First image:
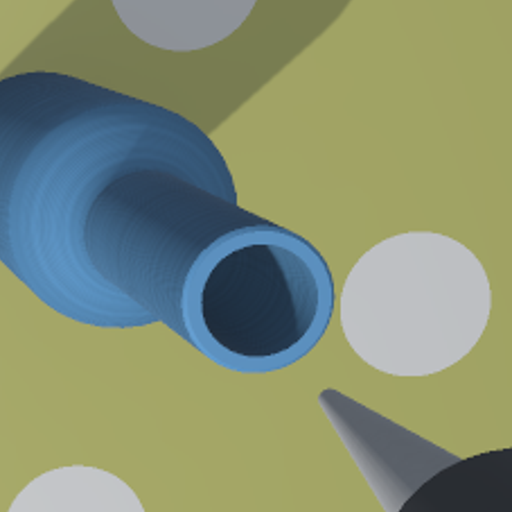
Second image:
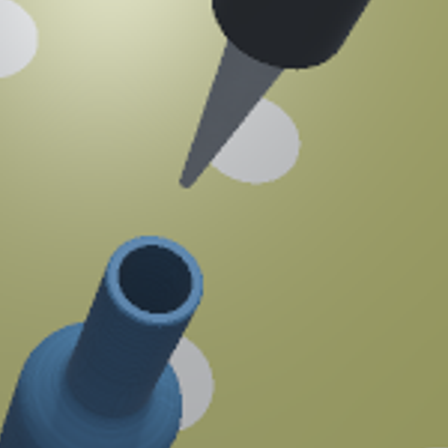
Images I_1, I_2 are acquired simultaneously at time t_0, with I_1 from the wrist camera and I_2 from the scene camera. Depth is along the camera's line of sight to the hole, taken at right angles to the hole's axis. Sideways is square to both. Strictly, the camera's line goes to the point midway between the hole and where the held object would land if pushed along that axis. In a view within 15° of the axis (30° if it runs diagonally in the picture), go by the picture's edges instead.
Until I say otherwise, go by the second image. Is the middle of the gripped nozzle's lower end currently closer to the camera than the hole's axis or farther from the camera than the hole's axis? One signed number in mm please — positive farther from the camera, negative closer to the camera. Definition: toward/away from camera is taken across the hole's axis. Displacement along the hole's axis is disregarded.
3
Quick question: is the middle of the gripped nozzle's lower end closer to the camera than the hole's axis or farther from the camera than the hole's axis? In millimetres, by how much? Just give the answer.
3 mm farther
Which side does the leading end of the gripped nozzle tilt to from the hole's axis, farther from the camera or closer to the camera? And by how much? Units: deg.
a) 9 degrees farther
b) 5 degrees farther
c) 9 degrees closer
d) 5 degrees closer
d
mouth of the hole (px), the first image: (259, 300)
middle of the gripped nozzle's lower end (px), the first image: (329, 399)
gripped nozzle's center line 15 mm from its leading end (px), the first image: (395, 461)
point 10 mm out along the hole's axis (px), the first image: (302, 327)
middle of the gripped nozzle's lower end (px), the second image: (185, 182)
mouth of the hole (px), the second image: (155, 279)
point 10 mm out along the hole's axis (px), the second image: (170, 246)
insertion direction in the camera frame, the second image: [-0.07, 0.48, 0.87]
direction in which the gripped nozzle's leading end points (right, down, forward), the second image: [-0.15, 0.52, 0.84]
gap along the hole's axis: 21 mm
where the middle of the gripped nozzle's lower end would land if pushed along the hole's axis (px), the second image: (153, 255)
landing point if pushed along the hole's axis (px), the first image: (236, 334)
